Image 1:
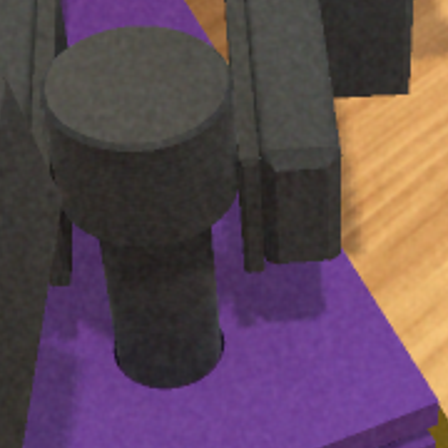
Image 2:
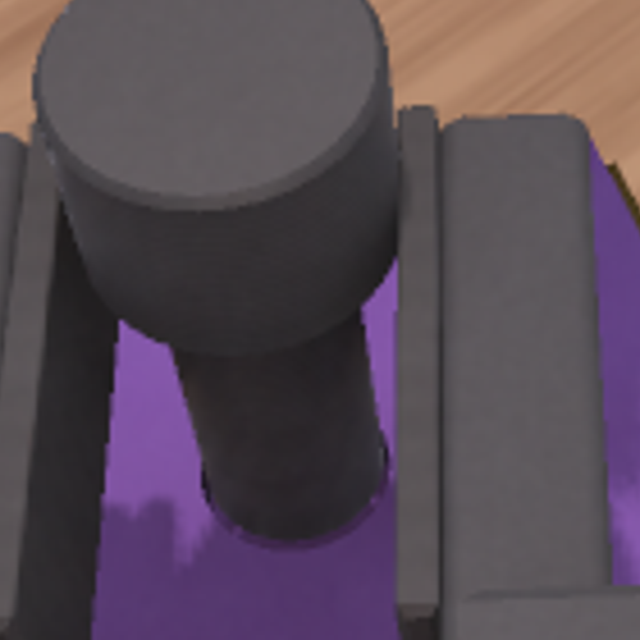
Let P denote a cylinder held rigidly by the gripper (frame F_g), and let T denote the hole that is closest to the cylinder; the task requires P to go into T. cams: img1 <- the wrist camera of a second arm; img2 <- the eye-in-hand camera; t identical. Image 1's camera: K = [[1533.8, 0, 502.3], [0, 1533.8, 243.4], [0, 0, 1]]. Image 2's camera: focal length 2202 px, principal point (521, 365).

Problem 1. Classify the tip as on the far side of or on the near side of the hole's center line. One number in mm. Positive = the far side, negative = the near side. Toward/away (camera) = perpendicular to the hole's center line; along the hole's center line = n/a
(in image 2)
0.2
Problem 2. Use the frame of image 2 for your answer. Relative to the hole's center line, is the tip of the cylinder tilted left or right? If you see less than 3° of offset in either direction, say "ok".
ok
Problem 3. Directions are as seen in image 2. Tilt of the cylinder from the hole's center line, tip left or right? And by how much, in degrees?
0°
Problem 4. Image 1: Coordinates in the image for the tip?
(169, 346)
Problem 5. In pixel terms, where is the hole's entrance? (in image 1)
(169, 345)
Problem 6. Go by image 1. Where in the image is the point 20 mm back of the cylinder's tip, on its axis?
(153, 216)
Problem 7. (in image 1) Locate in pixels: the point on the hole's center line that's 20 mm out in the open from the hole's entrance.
(153, 215)
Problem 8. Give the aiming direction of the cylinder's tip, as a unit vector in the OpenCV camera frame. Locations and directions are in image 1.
[-0.08, 0.68, 0.73]
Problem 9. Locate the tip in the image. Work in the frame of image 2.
(295, 463)
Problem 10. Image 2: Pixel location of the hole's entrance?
(295, 467)
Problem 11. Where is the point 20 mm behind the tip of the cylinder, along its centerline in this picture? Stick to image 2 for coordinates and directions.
(254, 273)
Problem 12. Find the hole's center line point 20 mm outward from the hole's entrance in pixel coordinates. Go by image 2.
(254, 278)
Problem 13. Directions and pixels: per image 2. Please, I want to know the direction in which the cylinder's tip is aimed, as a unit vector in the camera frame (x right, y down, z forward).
[0.02, 0.55, 0.84]
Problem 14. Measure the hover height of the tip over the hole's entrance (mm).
0.2 mm
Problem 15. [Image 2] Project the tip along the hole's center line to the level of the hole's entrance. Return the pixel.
(295, 464)
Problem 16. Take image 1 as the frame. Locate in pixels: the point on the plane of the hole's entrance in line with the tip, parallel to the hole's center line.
(169, 347)
